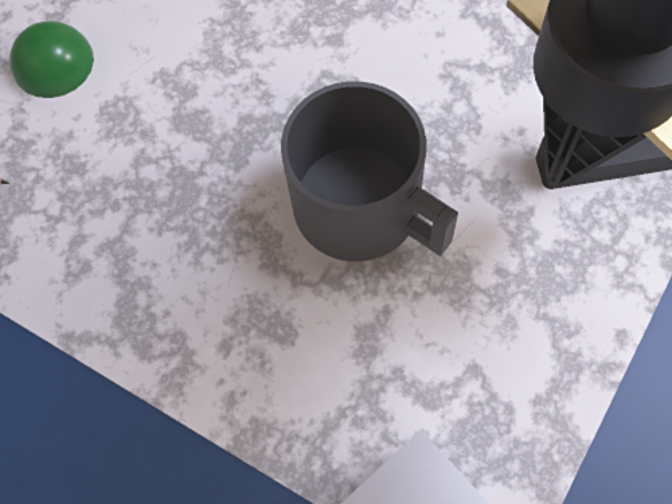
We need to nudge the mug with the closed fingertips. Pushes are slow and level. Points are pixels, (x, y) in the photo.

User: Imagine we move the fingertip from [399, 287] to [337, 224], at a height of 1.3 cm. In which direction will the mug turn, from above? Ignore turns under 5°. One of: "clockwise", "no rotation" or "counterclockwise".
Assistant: clockwise
